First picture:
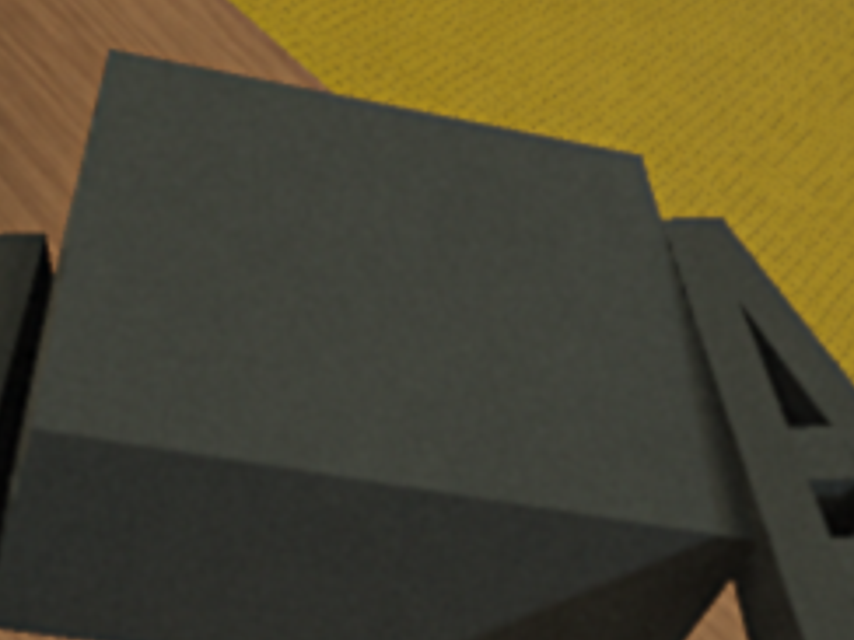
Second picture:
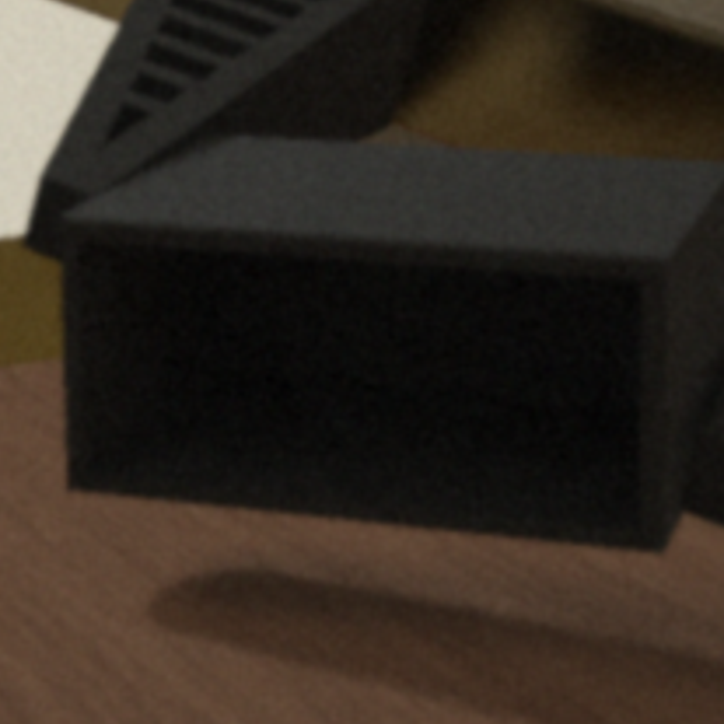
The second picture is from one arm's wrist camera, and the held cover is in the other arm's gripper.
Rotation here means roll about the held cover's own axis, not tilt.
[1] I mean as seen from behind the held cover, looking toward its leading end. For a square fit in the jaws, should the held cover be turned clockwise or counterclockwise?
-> counterclockwise

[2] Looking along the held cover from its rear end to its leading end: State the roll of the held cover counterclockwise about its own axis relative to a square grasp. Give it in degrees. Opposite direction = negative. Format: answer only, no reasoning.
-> -17

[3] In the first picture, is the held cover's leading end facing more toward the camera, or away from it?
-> away

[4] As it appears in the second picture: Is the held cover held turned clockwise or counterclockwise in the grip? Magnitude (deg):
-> counterclockwise, 17 degrees

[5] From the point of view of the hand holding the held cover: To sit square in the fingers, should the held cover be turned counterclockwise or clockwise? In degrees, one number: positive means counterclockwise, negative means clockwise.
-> 17
